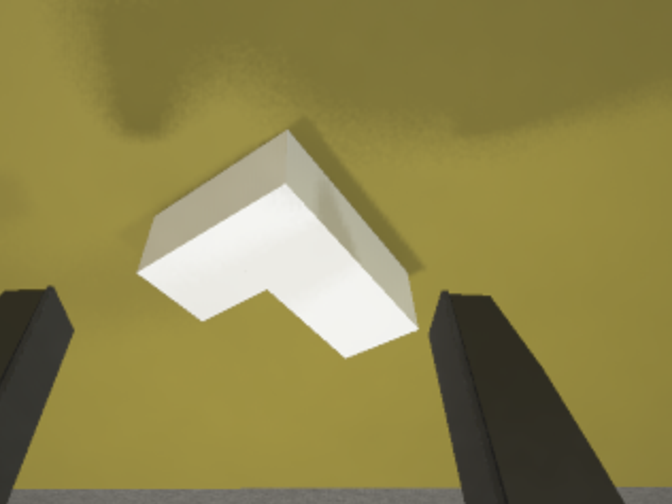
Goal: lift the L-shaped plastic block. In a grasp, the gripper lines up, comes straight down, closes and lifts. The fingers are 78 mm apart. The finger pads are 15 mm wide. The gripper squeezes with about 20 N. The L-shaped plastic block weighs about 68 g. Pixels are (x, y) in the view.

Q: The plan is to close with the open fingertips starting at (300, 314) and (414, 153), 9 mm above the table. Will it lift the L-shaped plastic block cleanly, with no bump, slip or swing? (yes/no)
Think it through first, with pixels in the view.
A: Way in: clear.
The fingers overlap it by 18 mm from their tips.
Width at the pads: 36 mm
Once gripped, the pads press on it about 5° from head-on.
Weight: about 68 g
Center of mass: (289, 254), 18 mm horizontally from the middle of where it's gripped
The pads can hold that.
Answer: yes
